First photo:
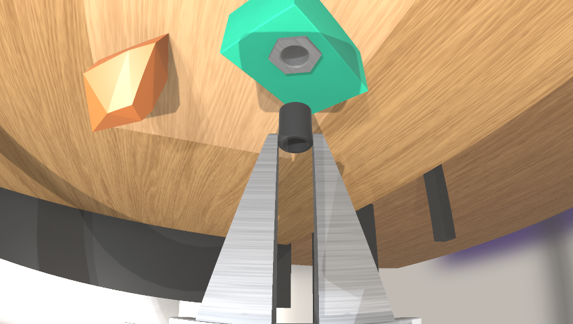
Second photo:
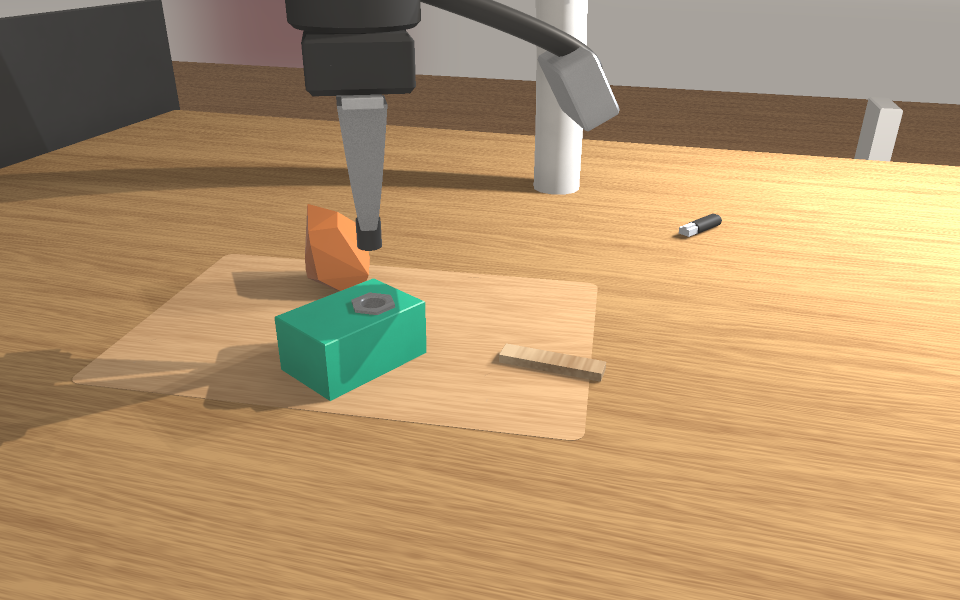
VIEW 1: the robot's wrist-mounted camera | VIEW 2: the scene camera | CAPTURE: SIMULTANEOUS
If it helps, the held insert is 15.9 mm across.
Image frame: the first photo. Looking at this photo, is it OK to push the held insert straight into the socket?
Yes. It's lined up and straight, so slide it straight in.
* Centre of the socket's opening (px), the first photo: x=294, y=56
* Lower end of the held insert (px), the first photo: x=295, y=112
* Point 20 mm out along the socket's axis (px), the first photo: x=295, y=82
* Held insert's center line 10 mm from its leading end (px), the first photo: x=295, y=128
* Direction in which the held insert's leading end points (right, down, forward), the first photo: [0.01, -0.88, 0.48]
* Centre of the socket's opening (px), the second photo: x=373, y=302
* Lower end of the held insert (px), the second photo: x=369, y=246
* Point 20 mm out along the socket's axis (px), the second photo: x=371, y=274
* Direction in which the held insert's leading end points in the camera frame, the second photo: [-0.01, 0.89, 0.45]
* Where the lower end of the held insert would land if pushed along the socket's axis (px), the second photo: x=373, y=302
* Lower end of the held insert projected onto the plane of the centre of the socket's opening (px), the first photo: x=294, y=56

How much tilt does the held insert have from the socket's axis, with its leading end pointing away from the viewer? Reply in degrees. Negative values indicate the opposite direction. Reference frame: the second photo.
0

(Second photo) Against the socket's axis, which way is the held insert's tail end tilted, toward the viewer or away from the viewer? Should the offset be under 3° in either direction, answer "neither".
neither

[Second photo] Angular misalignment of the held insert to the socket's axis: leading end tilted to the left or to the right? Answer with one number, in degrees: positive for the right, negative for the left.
0
